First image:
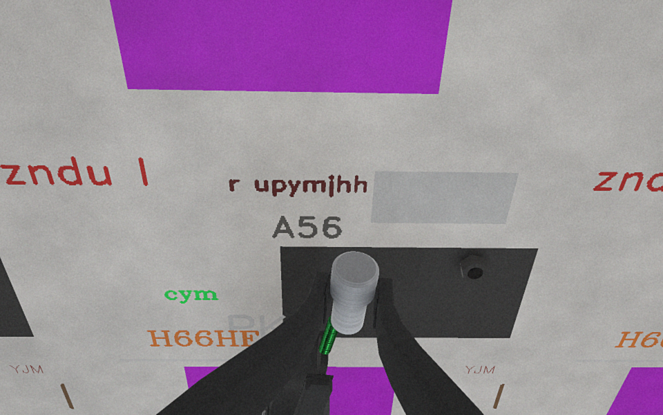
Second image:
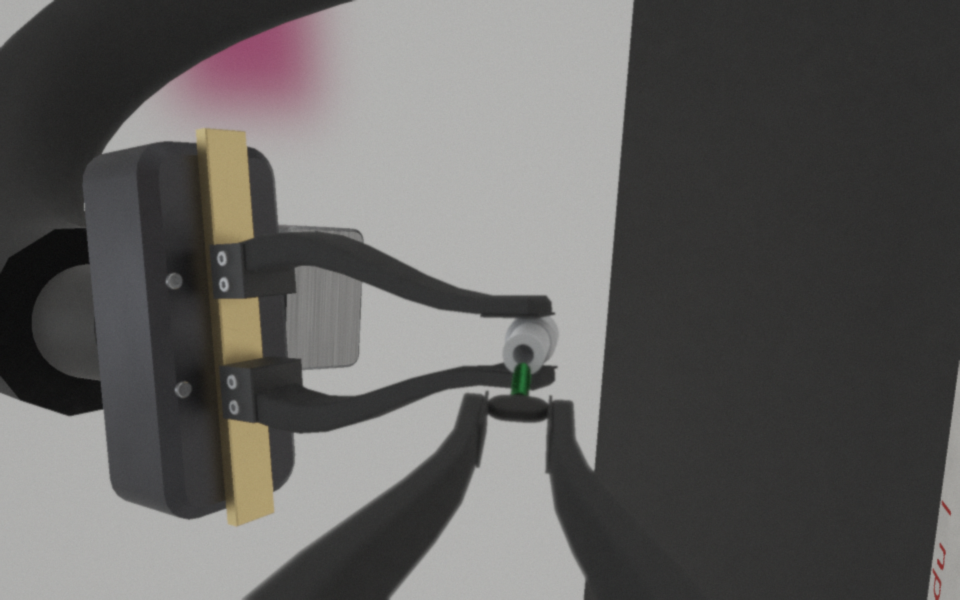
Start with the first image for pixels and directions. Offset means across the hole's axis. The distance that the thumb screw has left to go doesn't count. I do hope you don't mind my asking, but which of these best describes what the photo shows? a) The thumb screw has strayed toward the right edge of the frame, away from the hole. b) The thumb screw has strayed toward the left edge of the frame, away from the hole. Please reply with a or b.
b
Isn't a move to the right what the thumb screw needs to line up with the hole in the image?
Yes
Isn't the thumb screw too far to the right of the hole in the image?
No
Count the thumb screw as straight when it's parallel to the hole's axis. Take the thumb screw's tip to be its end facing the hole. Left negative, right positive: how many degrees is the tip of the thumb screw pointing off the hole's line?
6°
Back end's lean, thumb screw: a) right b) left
b
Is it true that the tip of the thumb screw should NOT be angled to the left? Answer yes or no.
no
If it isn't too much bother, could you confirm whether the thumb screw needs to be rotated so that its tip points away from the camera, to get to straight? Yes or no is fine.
Yes
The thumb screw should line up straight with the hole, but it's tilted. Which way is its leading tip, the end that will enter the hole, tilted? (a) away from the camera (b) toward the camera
b
